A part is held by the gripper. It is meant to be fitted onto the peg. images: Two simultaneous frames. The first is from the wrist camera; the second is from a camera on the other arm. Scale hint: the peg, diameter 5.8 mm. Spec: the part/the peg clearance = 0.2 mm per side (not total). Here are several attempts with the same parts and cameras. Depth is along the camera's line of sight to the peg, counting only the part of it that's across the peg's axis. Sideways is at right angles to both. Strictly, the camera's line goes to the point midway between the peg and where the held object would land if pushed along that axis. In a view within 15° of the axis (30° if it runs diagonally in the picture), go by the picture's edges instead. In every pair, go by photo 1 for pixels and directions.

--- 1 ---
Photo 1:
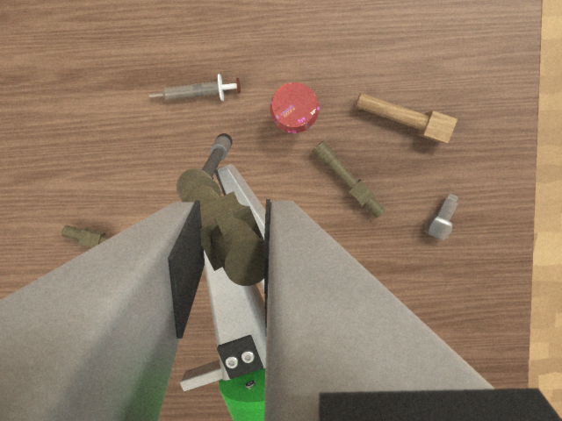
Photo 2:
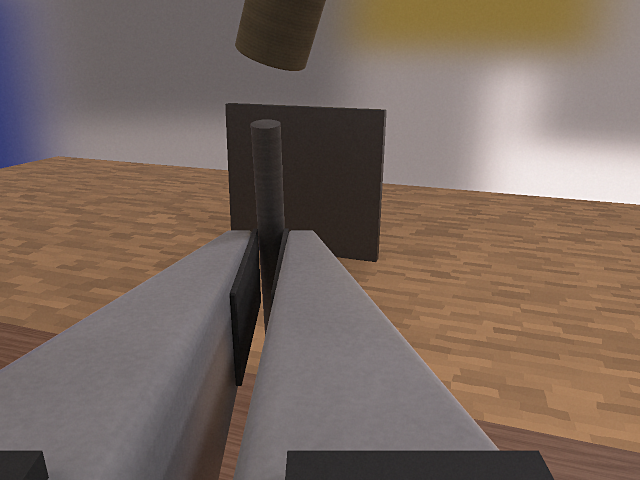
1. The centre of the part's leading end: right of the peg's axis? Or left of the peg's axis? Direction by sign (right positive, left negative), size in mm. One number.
-1.9
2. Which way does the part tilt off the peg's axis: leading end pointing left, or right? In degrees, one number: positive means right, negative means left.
-13
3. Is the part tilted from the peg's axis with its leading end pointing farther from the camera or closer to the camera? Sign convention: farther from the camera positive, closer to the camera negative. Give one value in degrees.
13

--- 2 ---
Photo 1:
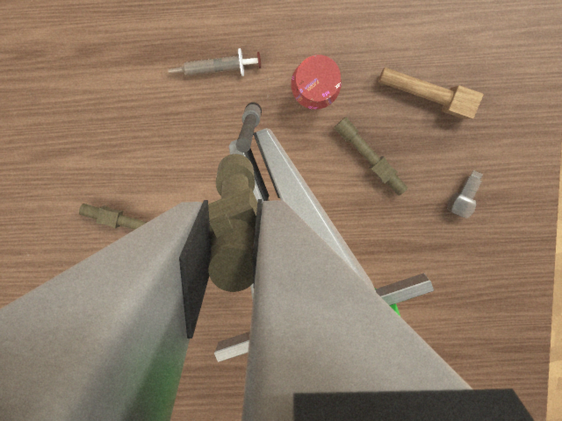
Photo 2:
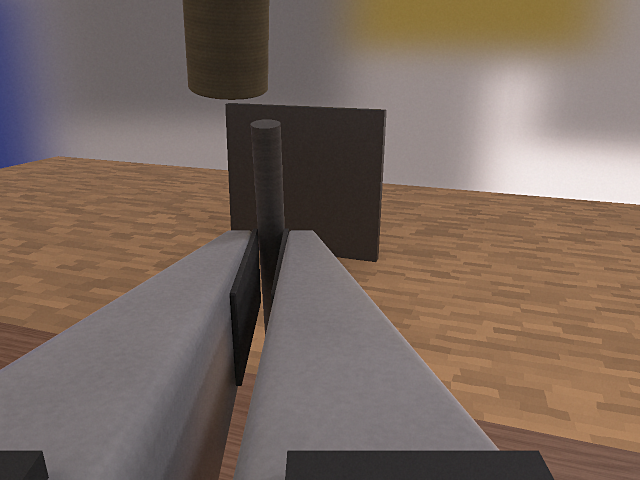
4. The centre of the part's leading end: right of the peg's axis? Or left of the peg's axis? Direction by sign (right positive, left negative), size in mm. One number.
-2.6
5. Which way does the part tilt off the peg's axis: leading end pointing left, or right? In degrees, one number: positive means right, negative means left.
-4
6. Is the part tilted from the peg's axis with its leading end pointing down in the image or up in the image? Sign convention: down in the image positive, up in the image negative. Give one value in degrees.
0

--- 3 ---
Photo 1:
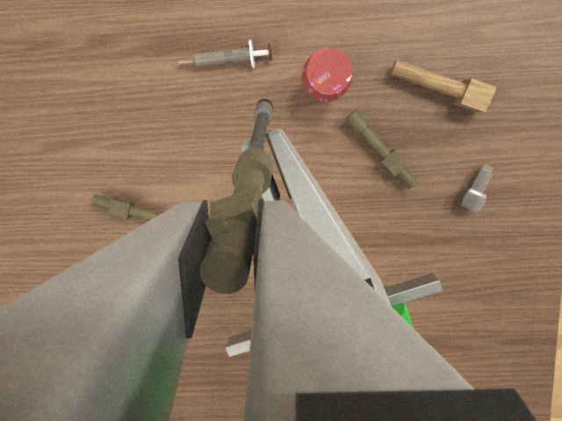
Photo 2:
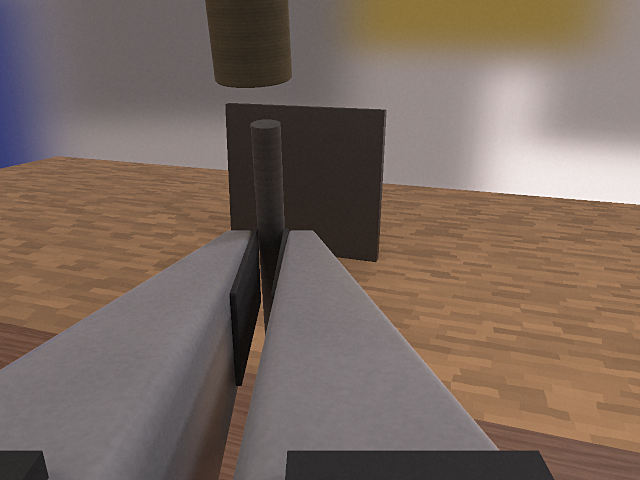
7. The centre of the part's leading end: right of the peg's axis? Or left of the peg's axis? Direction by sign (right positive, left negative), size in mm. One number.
0.9
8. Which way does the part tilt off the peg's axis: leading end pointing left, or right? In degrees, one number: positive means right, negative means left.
2
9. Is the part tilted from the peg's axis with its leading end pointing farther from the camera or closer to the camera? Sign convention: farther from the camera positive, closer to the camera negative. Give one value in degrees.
0

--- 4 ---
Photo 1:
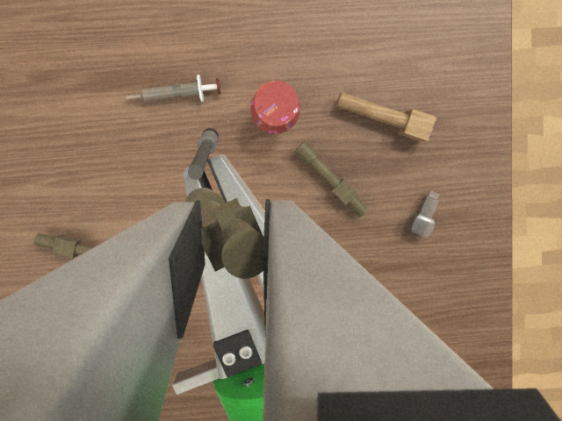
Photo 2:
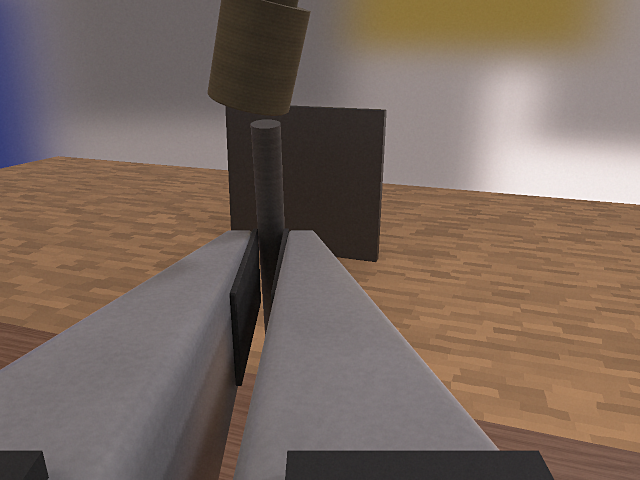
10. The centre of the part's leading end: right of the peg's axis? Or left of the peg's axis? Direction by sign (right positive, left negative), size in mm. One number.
6.6
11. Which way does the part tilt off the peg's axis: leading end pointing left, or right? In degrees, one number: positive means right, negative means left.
-8
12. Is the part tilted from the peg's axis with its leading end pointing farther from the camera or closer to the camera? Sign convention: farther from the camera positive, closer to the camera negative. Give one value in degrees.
12
